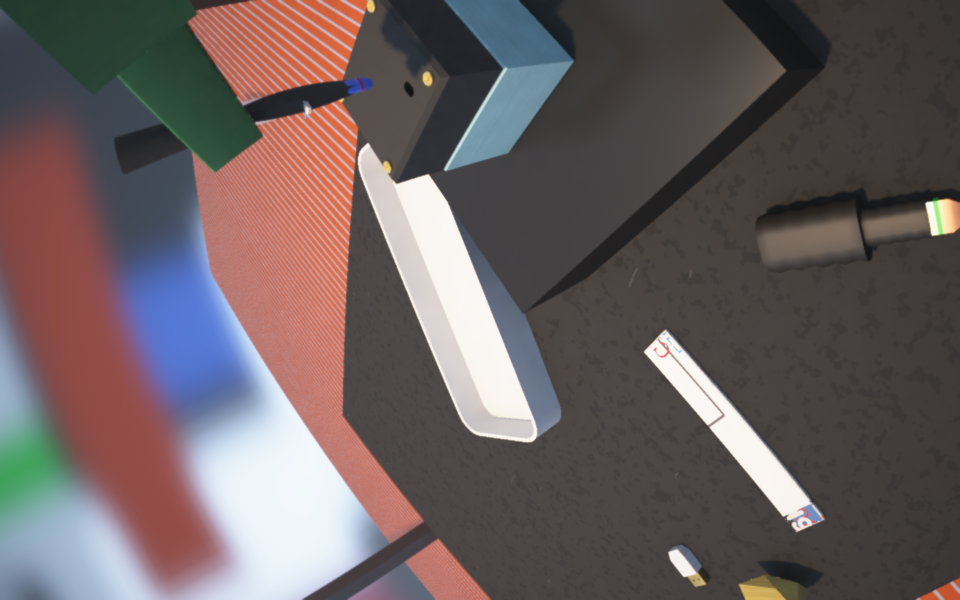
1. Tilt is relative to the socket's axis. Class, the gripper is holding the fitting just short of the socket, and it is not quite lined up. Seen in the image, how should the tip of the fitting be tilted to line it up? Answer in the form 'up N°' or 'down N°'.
down 2°
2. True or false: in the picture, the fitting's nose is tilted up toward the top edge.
True
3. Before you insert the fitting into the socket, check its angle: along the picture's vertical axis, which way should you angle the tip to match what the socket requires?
Down
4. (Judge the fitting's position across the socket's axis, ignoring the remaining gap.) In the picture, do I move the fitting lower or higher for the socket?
Move it lower in the picture.
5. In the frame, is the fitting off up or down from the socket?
up
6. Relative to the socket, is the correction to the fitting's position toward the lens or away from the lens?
Away from the lens
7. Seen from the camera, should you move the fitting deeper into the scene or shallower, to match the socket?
Deeper
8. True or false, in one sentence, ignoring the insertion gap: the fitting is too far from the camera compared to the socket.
False, it is not too far from the camera.
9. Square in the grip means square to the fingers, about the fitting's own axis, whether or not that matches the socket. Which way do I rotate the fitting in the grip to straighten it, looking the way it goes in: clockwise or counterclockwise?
clockwise
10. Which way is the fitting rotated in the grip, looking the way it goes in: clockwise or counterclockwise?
counterclockwise
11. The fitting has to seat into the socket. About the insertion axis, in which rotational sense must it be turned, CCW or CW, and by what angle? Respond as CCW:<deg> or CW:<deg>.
CW:20
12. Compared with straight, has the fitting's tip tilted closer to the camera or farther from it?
Closer to the camera.
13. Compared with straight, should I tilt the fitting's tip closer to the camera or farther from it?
Farther from the camera.
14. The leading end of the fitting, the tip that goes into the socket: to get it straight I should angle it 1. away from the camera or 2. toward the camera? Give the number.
1
